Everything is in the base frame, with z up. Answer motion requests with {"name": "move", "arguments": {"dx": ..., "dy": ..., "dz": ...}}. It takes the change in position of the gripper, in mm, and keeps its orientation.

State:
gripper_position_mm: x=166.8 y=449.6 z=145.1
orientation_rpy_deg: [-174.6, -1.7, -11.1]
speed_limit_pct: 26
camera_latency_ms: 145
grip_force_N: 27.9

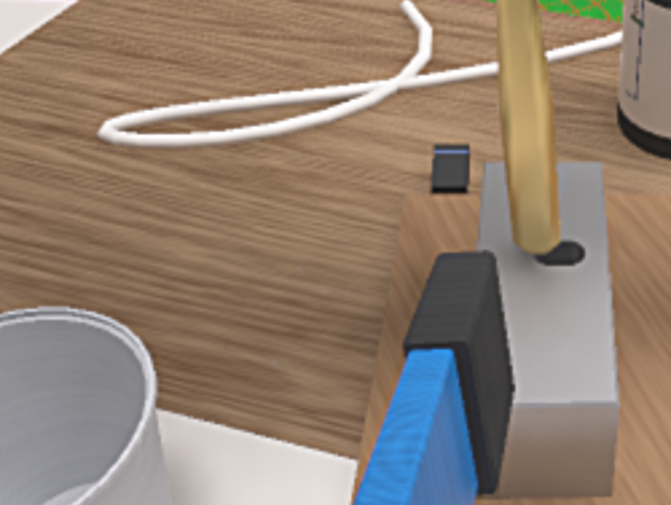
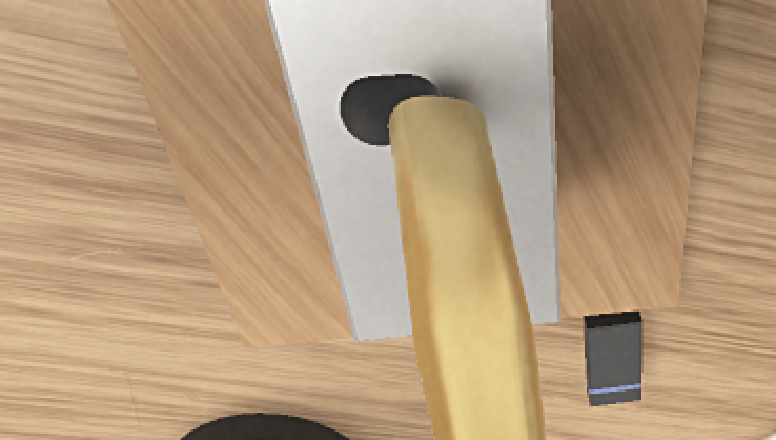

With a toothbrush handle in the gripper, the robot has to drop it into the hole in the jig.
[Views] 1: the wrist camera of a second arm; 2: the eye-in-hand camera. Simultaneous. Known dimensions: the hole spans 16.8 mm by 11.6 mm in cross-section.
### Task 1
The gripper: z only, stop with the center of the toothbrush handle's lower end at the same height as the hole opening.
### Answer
{"name": "move", "arguments": {"dx": 0.0, "dy": 0.0, "dz": -2.6}}
